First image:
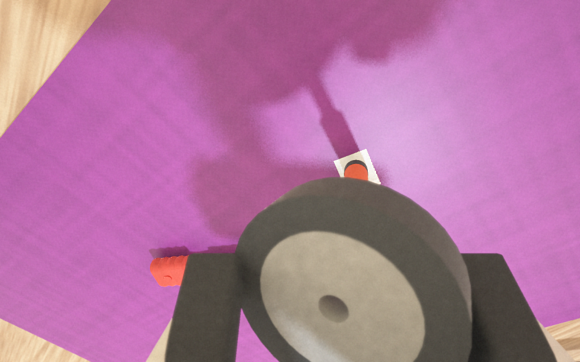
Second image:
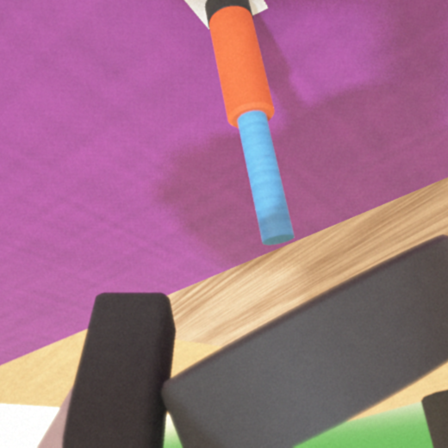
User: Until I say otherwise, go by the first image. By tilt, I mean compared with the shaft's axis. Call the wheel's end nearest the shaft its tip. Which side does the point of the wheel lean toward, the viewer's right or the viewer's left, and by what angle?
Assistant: The viewer's right, 16°

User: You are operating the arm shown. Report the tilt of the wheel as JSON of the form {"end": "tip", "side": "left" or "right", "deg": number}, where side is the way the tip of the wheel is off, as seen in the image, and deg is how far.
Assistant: {"end": "tip", "side": "right", "deg": 16}

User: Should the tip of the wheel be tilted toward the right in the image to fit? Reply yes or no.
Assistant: no

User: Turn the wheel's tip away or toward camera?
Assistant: toward

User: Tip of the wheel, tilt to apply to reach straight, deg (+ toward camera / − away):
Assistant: 2°

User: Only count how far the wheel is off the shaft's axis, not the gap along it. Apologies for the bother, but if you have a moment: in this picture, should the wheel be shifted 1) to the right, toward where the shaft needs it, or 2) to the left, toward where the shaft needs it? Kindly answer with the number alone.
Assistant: 1

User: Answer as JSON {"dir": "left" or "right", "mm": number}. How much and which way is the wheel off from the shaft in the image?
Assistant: {"dir": "left", "mm": 1.3}

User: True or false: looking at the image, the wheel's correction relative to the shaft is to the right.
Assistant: True

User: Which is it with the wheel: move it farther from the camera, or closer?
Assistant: Move it closer to the camera, 2.4 mm.

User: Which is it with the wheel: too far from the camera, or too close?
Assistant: Too far from the camera, 2.4 mm.

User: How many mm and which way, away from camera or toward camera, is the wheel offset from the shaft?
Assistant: 2.4 mm away from the camera.
